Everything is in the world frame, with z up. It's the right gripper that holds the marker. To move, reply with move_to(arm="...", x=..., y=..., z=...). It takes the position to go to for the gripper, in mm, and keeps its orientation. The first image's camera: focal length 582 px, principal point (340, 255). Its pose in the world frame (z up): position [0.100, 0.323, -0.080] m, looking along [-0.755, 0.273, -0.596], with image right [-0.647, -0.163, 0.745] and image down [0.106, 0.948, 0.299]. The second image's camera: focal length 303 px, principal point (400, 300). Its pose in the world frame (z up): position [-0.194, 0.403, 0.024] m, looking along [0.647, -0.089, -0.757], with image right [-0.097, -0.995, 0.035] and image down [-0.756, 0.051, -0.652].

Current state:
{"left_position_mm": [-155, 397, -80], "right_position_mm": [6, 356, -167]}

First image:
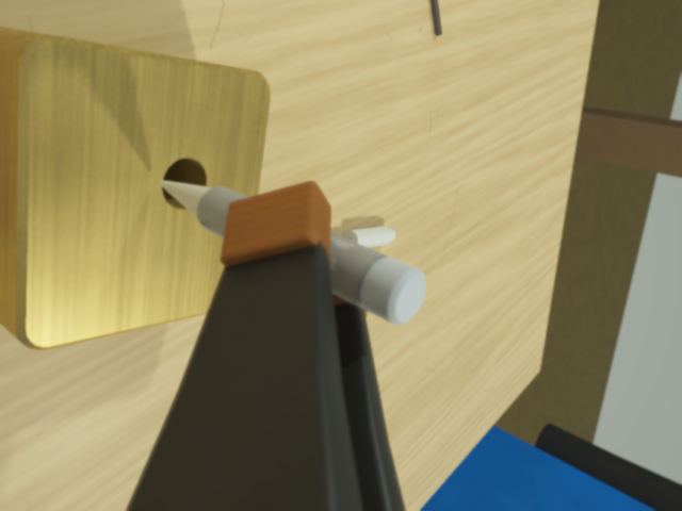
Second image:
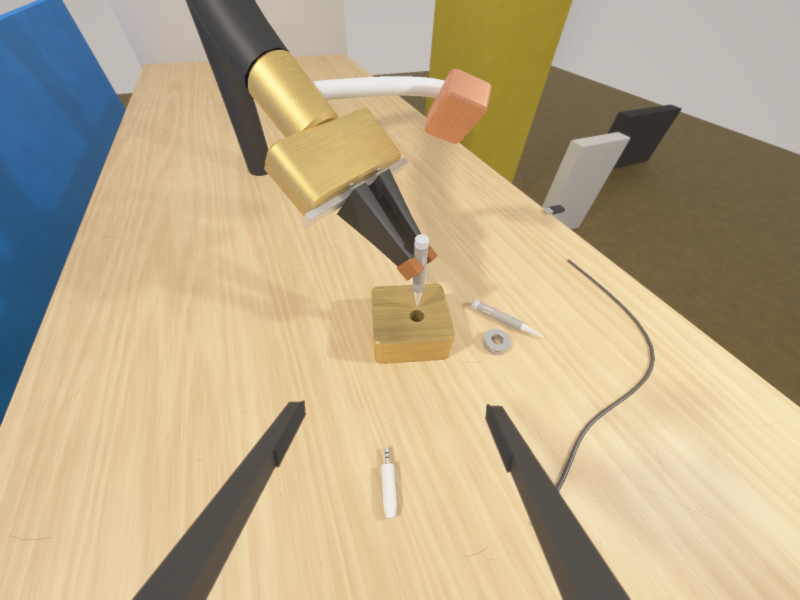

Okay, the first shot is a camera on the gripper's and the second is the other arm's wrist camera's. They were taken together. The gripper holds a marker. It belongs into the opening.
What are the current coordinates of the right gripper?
[6, 356, -167]
